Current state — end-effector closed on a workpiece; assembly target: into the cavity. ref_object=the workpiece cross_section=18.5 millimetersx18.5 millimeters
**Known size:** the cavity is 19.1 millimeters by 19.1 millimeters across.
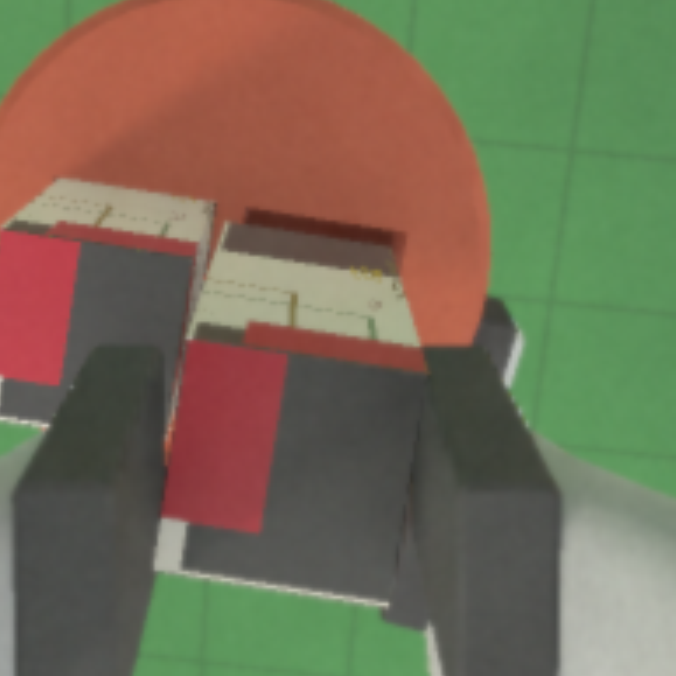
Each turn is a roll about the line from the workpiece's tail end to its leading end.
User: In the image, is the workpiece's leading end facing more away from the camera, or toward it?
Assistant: away
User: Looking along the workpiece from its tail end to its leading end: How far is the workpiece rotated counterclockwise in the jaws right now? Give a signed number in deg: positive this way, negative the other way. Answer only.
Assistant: -9
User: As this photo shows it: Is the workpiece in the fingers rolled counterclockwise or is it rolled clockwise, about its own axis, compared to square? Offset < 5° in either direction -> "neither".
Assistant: clockwise
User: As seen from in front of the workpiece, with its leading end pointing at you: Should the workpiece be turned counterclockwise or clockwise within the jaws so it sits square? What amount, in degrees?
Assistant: clockwise, 9°
